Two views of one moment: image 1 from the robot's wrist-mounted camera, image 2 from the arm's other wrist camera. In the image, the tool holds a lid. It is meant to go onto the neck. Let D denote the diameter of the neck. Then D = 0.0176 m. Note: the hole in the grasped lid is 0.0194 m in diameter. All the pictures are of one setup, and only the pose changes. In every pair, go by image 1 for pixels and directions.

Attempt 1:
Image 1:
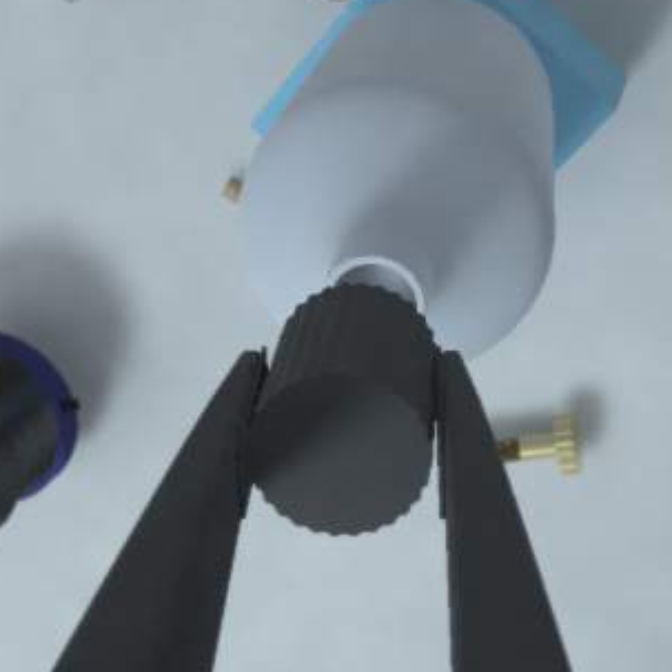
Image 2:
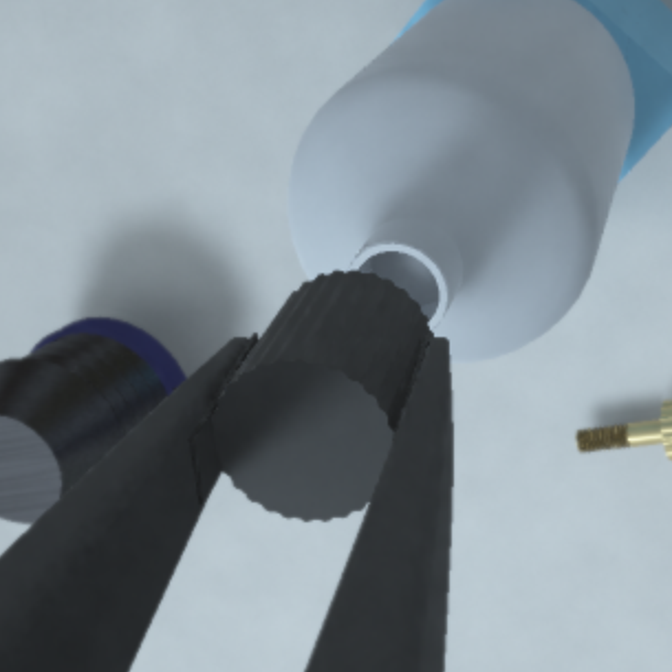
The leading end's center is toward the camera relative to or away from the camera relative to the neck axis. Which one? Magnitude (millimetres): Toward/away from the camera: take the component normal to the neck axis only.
4 mm toward

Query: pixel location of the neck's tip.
(372, 305)

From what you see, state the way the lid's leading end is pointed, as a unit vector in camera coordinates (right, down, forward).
[0.04, -0.44, 0.90]

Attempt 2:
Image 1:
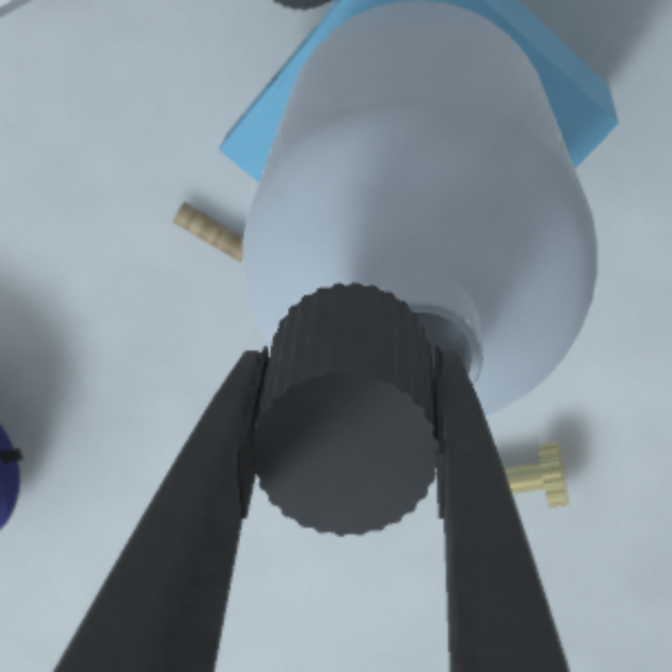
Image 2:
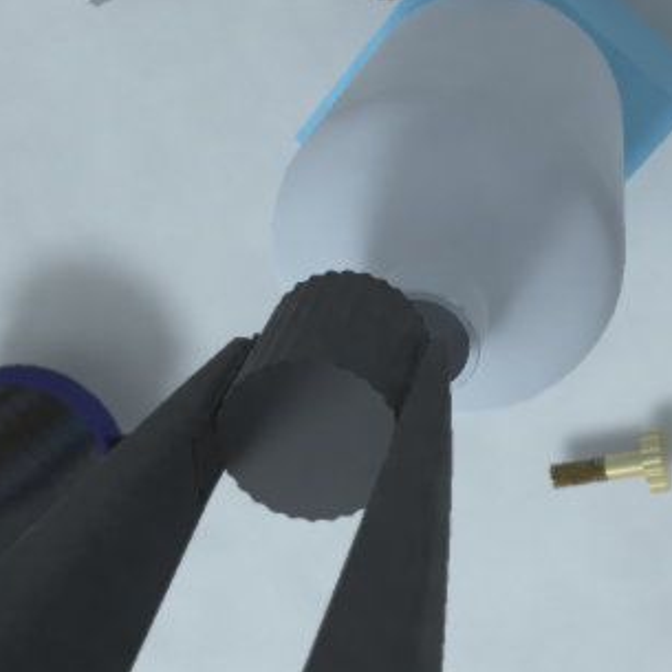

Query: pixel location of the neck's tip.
(421, 359)

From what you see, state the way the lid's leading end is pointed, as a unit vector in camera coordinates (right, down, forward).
[-0.01, -0.44, 0.90]

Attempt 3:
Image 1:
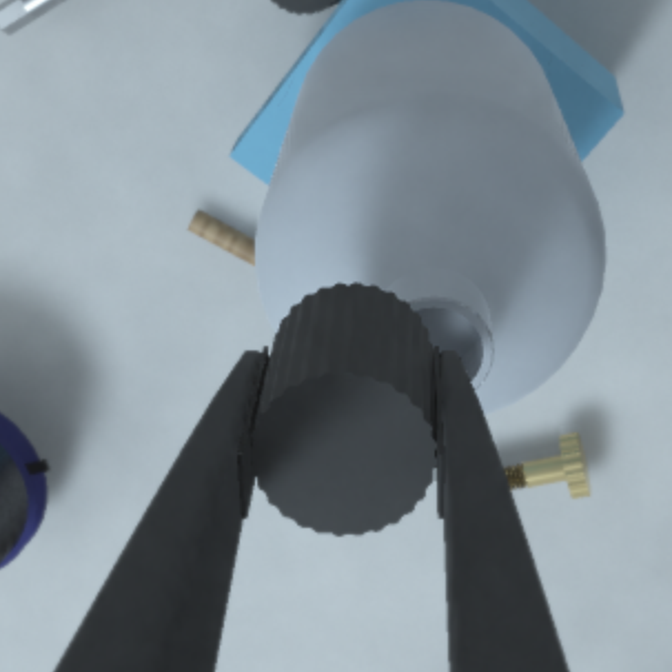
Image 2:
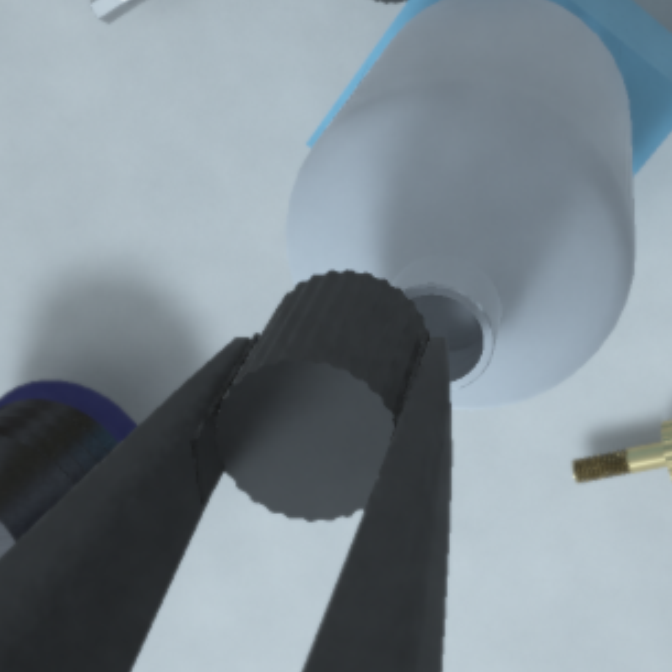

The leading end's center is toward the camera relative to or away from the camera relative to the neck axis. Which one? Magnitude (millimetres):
0 mm

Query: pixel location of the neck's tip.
(433, 353)

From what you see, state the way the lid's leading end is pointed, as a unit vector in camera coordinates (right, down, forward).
[0.00, -0.44, 0.90]
